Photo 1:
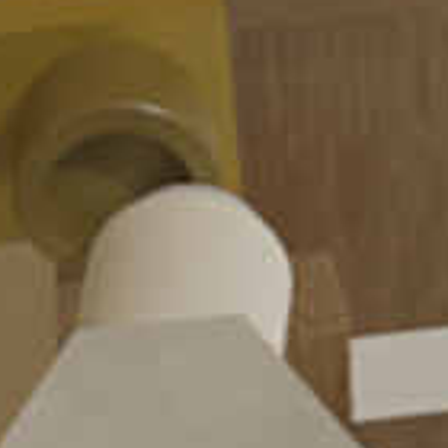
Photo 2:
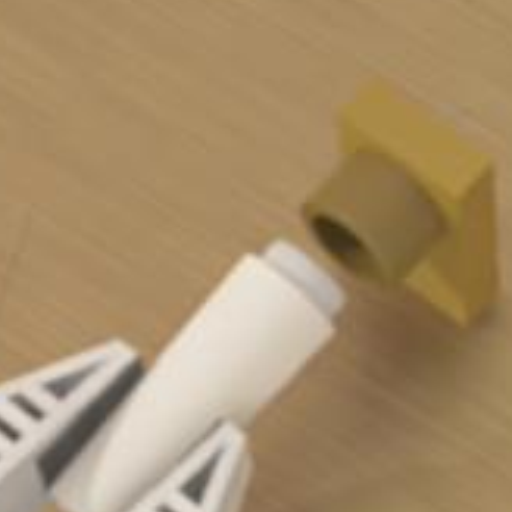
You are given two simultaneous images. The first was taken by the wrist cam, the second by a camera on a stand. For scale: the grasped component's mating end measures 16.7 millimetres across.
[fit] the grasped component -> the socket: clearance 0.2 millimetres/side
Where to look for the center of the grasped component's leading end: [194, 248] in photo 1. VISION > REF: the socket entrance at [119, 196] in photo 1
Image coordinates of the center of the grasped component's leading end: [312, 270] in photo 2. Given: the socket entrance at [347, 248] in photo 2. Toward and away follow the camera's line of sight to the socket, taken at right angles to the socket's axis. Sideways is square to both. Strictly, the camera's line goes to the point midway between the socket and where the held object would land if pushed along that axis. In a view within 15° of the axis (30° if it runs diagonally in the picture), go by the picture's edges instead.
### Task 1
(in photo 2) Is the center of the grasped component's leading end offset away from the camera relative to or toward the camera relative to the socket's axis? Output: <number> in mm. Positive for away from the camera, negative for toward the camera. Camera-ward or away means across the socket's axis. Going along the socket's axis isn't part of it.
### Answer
-7.4

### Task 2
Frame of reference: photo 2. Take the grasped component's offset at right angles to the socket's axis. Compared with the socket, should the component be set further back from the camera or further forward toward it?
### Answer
Further back

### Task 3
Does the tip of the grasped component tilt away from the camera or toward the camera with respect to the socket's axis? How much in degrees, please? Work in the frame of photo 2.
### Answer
Toward, 10 deg
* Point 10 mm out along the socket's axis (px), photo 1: [122, 247]
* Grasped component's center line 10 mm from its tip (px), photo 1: [184, 302]
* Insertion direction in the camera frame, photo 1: [-0.06, -0.52, 0.85]
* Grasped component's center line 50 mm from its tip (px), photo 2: [124, 477]
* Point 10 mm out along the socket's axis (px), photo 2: [311, 285]
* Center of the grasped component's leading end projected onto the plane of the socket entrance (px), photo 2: [349, 231]
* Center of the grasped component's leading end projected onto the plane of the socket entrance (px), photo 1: [186, 196]

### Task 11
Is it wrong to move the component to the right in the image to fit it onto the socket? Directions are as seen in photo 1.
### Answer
Yes

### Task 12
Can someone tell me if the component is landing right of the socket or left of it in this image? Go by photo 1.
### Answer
It's landing right of it.

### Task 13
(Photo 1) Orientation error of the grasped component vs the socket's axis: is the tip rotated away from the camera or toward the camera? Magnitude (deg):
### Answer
Away, 2 deg
